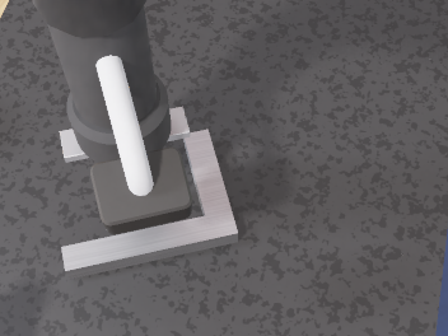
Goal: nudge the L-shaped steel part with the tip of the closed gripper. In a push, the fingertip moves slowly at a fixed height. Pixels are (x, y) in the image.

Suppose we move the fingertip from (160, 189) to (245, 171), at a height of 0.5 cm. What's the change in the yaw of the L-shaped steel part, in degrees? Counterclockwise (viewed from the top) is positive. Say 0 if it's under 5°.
-20
